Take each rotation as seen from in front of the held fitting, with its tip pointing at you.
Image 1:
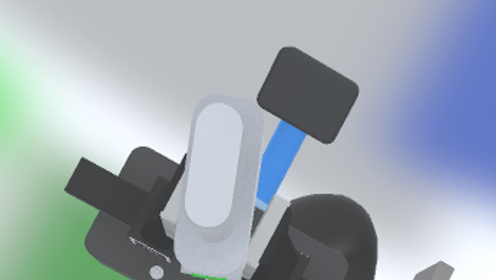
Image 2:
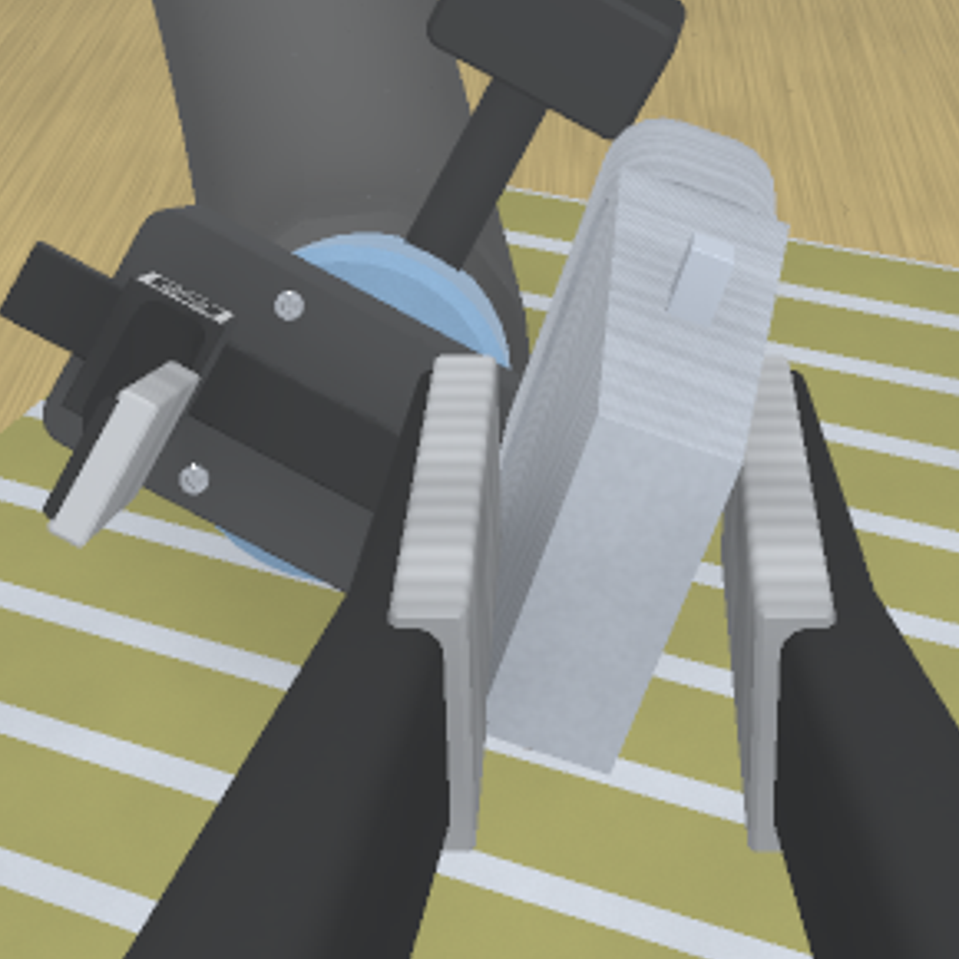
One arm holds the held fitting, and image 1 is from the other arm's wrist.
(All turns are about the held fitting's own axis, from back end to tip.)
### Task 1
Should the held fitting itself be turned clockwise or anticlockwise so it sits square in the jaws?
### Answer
clockwise

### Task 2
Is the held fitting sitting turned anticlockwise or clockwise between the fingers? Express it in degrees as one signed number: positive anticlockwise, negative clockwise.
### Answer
19

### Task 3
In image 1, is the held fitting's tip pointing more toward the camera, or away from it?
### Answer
toward
